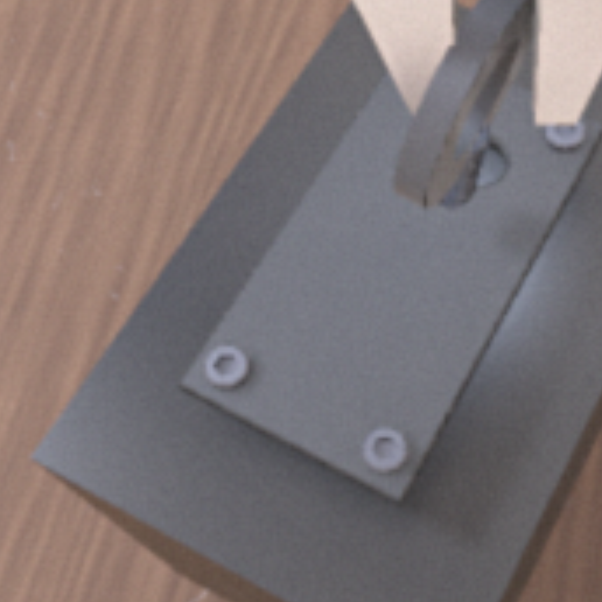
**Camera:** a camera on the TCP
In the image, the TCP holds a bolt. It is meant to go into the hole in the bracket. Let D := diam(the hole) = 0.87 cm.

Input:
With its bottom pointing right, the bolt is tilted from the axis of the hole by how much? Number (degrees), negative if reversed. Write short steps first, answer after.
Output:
Bottom at (450, 185)
30 mm back along its center line: (471, 90)
If it were straight, that would be at (448, 81)
The difference has a component of 23.2 px right
At about 7.61 px/mm, that's 23.2 / 7.61 = 3.0 mm
Its top leans asin(3.0 / 30) = 6° that way, so its bottom points left
Answer: -6
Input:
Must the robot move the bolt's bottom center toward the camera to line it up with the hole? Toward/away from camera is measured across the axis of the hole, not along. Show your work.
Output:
Bottom at (450, 185), hole at (480, 159)
Gap along the axis ≈ 11.5 mm
Pushed straight in, it lands at (450, 218)
Its miss has a component of 59.3 px toward the camera
Scale that way ≈ 5.39 px/mm
Offset = 59.3 / 5.39 = 11.0 mm
Answer: No
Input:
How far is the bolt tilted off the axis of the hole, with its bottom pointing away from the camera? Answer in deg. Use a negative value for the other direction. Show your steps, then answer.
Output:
If it were straight, the bolt would be seen about 27° from end-on
It's seen about 25° from end-on
Its top leans 27 - 25 = 2° toward the camera, so its bottom points away from the camera
Answer: 2
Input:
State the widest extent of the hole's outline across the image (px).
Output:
52 px
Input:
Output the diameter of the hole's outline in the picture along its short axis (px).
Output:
46 px
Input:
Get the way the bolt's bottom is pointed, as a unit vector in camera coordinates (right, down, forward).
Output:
[-0.13, 0.40, 0.91]
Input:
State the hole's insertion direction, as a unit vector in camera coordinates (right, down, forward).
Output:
[-0.03, 0.44, 0.90]
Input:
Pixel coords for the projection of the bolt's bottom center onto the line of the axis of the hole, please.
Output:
(481, 124)
